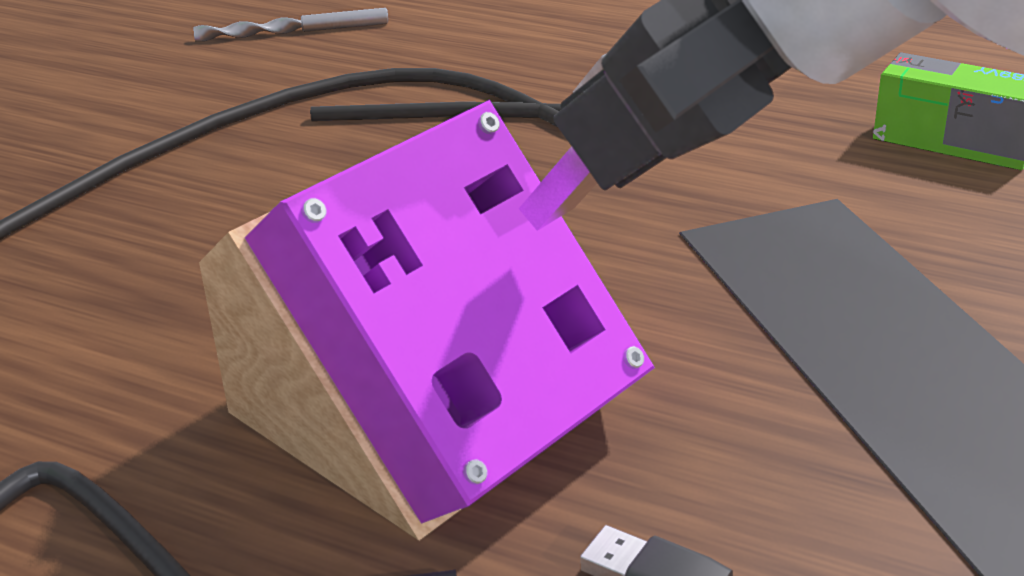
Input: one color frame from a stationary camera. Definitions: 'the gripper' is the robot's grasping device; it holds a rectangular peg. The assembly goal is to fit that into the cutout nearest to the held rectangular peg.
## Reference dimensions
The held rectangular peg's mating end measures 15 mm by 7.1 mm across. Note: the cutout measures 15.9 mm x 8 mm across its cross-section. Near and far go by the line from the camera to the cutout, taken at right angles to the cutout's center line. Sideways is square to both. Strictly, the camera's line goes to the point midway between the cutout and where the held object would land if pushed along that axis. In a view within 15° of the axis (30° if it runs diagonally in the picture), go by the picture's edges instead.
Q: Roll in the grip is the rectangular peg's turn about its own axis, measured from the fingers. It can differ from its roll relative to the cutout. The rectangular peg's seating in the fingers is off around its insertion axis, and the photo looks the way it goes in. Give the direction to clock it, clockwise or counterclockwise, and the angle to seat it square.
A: counterclockwise, 2°
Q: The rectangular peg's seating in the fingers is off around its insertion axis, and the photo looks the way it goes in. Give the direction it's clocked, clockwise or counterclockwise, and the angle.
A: clockwise, 2°
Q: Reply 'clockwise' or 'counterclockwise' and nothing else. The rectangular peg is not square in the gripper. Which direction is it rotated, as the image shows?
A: clockwise
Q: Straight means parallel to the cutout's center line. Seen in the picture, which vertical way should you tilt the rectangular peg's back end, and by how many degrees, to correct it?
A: Down, 10°
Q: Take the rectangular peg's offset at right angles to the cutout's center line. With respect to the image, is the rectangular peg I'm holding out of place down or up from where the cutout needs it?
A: down
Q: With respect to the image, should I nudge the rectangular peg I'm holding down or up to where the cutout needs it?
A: up
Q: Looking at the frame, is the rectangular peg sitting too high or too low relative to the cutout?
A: Too low
